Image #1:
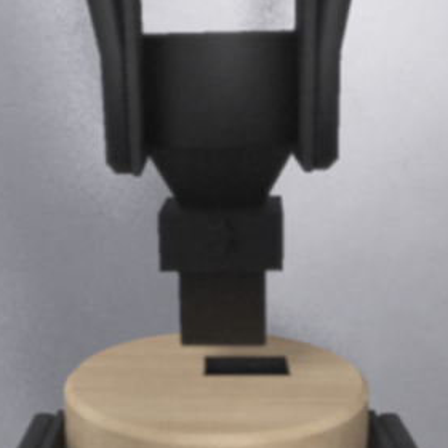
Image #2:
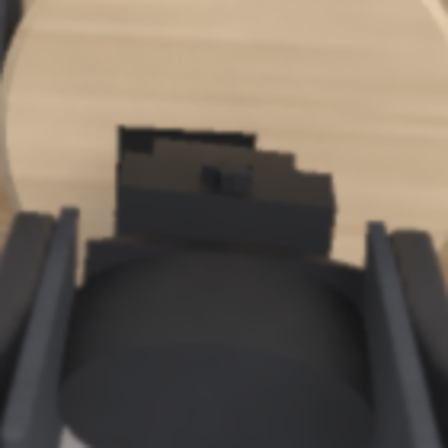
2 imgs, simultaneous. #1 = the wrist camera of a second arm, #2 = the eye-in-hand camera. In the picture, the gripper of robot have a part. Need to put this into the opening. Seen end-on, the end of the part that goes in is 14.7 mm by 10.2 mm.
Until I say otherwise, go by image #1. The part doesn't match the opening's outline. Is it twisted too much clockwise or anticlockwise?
clockwise

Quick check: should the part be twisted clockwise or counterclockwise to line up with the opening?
counterclockwise

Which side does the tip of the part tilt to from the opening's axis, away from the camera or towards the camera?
away

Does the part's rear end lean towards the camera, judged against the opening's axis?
yes

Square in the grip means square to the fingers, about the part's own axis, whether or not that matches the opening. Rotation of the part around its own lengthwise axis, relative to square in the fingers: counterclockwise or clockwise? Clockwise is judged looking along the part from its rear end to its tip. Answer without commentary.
clockwise

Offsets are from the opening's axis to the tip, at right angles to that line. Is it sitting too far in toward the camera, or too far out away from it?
Too far in toward the camera

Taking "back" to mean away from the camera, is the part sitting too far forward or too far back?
too far forward

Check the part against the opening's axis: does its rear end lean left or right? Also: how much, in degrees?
left, 1 deg

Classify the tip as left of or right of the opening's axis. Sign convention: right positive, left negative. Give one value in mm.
-3.9

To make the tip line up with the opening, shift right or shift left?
right
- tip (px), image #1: (224, 336)
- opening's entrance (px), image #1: (246, 365)
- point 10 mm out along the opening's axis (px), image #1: (246, 312)
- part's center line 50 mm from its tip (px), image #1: (219, 40)
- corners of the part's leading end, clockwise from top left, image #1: (187, 328), (263, 327), (264, 346), (182, 346)
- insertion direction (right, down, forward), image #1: [0.00, 0.96, 0.27]
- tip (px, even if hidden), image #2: (220, 189)
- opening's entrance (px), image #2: (185, 175)
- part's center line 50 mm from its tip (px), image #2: (216, 408)
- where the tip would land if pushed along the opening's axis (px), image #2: (221, 170)
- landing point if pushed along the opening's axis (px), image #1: (224, 367)
